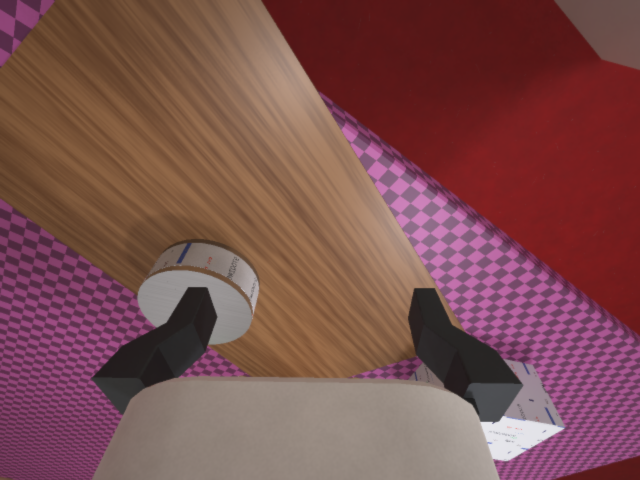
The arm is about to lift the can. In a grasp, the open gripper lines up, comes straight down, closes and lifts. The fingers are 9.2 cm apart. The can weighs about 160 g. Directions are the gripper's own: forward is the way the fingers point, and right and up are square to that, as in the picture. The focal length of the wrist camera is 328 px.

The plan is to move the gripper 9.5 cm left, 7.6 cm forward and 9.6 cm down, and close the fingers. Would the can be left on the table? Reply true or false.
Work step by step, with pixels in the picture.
Open fingertips: (154, 309) and (262, 310)
Their height above the table: 1.7 cm
Way in: clear.
The fingers overlap it by 1.8 cm from their tips.
Width at the pads: 8.2 cm
Once gripped, the pads press on it about 15° from head-on.
Weight: about 160 g
Center of mass: (202, 294), 1.9 cm horizontally from the middle of where it's gripped
The pads can hold that.
Answer: false
